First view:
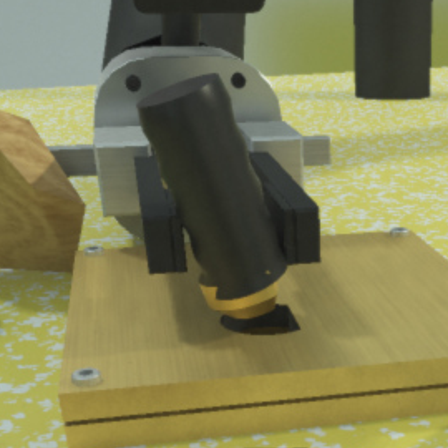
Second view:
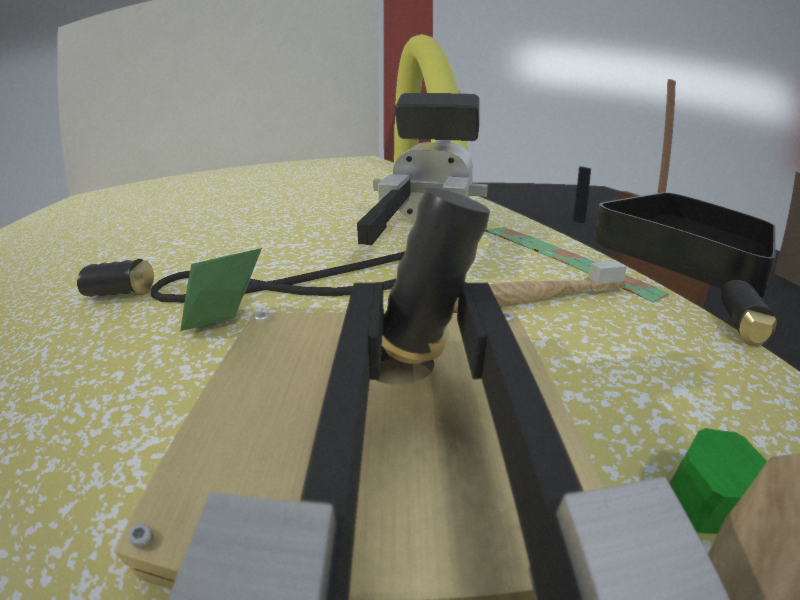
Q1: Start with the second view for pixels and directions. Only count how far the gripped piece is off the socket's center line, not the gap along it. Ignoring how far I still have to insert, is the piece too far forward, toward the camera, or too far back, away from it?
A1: It's too far back.
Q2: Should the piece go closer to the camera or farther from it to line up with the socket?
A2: Closer
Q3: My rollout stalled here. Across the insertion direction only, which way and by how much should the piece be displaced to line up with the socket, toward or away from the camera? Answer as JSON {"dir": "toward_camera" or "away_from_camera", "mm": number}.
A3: {"dir": "toward_camera", "mm": 1.2}
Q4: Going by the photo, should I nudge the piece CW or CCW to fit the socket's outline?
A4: Nudge it 12° CCW.
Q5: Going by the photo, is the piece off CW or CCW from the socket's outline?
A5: It's off 12° CW.
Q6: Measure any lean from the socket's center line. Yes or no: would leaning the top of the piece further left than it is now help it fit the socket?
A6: yes
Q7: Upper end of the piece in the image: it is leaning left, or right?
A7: right
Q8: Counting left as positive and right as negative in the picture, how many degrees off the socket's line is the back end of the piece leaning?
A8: -17°
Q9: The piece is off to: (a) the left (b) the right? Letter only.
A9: b
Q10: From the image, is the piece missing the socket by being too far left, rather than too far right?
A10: No
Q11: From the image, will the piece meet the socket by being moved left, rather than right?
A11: Yes
